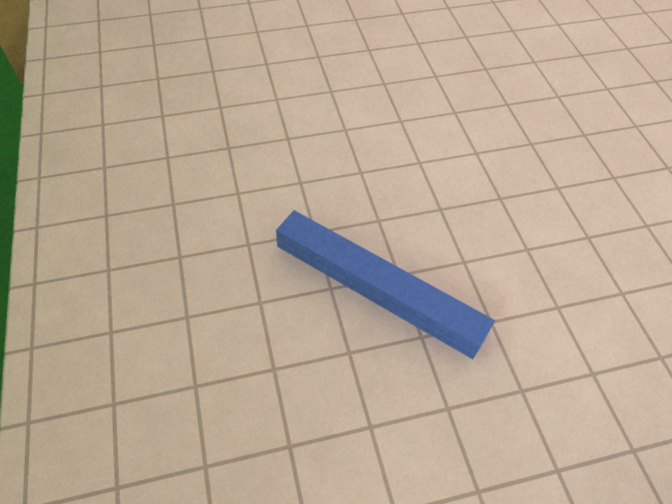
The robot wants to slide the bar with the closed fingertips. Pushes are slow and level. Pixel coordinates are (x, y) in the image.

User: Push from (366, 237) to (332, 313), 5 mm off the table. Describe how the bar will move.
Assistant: It slides, and turns counterclockwise by about 40° (seen from above).
